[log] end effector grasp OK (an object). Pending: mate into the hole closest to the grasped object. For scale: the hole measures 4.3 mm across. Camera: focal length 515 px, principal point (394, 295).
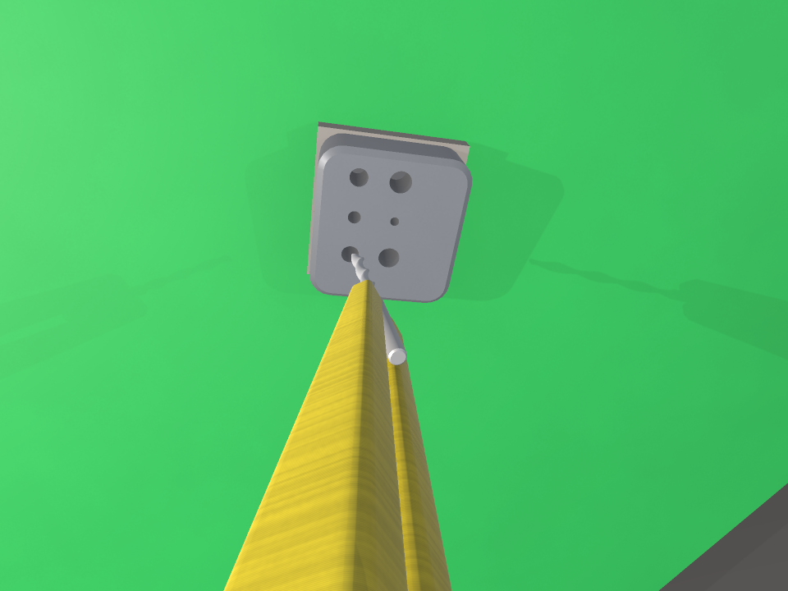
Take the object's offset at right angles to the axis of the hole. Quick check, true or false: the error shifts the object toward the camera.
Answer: False
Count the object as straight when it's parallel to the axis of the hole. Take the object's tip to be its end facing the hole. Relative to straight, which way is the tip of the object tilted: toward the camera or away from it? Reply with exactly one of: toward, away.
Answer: away
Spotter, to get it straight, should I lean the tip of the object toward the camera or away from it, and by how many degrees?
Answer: Toward the camera, 6°
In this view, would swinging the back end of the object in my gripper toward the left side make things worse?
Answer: No
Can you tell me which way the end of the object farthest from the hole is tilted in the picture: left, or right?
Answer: Right
